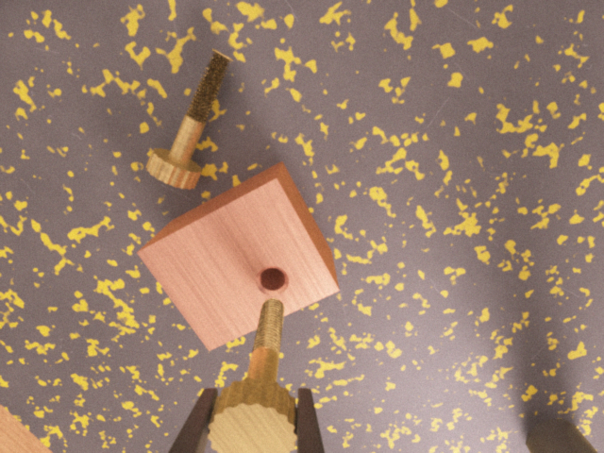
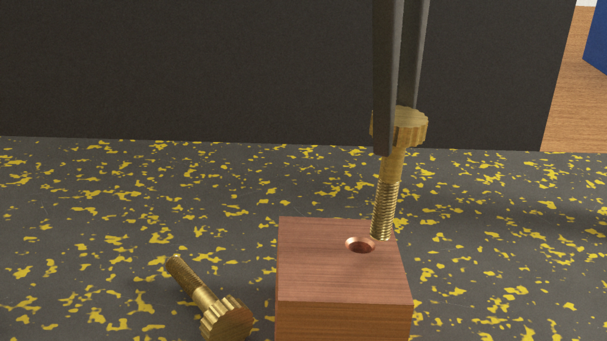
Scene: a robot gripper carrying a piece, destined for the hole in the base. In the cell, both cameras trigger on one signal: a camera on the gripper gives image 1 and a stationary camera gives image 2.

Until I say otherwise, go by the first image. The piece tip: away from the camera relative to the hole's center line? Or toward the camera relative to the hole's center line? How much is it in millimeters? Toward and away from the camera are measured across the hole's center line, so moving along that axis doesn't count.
away, 10.0 mm
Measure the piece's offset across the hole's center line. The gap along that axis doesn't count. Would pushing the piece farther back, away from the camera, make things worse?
Yes
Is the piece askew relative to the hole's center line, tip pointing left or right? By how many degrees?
right, 1°
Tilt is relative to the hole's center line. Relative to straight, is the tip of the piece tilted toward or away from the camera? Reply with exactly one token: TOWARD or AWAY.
TOWARD
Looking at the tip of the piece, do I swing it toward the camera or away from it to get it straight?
Away
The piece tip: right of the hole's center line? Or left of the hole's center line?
right
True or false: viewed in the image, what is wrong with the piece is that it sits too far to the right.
True
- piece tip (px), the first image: [273, 307]
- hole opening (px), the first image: [272, 281]
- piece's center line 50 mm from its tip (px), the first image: [261, 382]
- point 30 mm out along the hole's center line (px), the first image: [266, 312]
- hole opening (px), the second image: [360, 244]
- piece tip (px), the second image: [379, 235]
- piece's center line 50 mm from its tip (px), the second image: [393, 156]
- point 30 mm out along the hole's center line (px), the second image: [365, 199]
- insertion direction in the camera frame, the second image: [-0.06, 0.89, 0.45]
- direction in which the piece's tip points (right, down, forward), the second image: [-0.08, 0.88, 0.48]
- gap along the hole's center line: 9.1 mm
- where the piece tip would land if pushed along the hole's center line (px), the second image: [377, 249]
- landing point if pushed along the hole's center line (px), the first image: [274, 298]
